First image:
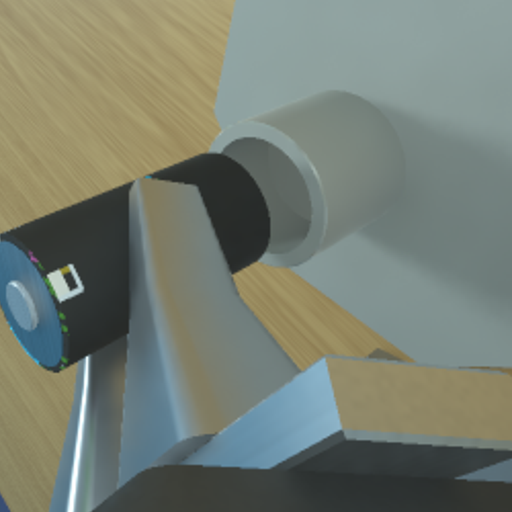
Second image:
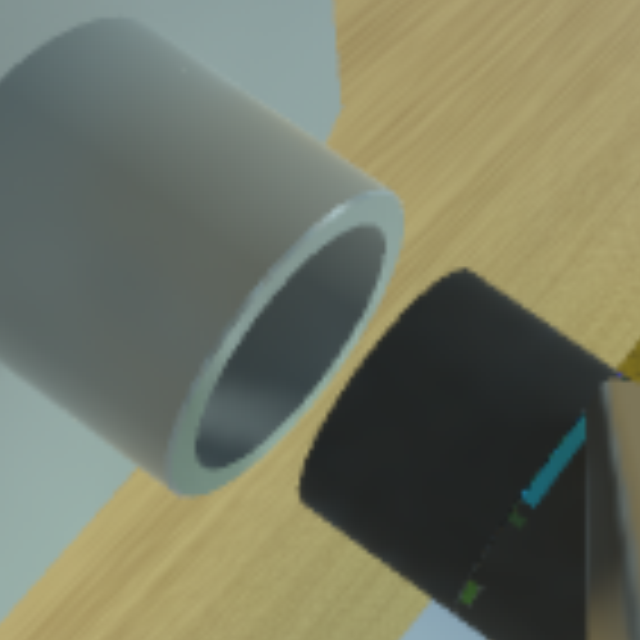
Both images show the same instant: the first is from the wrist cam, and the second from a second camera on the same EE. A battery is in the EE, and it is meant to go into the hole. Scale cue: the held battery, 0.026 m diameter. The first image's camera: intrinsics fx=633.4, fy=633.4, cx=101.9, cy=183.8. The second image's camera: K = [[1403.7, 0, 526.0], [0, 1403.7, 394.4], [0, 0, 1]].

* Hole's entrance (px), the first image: [259, 196]
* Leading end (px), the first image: [223, 209]
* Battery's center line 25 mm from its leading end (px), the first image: [134, 251]
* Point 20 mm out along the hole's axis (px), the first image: [194, 227]
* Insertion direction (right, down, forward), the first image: [0.79, -0.31, 0.52]
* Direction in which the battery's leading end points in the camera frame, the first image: [0.79, -0.31, 0.52]
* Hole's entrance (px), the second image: [294, 348]
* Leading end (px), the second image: [386, 385]
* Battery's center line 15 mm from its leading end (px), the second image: [520, 480]
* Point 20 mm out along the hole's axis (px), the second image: [469, 473]
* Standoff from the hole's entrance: 9.2 mm
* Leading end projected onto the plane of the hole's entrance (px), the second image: [306, 329]
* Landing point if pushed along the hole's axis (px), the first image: [252, 195]
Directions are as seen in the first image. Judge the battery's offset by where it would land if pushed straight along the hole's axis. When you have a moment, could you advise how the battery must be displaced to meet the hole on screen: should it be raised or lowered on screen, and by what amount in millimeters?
Lowered, 0.8 mm
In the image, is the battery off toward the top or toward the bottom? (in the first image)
Top
